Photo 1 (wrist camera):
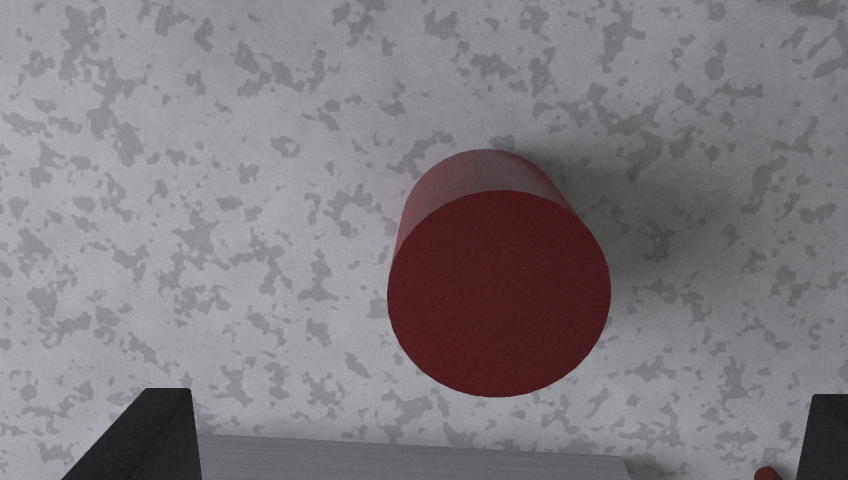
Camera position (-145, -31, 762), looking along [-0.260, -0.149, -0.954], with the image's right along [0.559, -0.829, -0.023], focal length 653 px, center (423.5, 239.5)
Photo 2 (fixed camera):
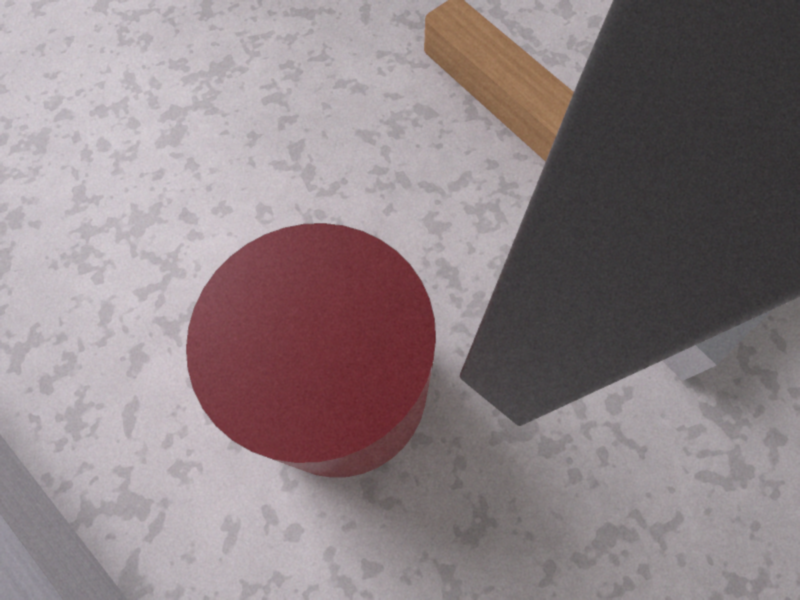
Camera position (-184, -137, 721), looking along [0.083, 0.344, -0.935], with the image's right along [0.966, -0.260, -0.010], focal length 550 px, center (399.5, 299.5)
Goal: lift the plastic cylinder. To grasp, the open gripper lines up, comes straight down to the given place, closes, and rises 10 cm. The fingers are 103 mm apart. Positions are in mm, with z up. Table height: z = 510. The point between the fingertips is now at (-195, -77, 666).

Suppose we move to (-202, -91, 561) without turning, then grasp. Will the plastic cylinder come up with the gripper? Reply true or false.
true

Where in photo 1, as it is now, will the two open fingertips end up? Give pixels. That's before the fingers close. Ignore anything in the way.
(336, 292) and (648, 294)

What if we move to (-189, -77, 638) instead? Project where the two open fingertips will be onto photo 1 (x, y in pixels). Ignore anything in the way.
(258, 346) and (751, 349)

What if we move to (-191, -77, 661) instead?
(220, 410) and (804, 416)
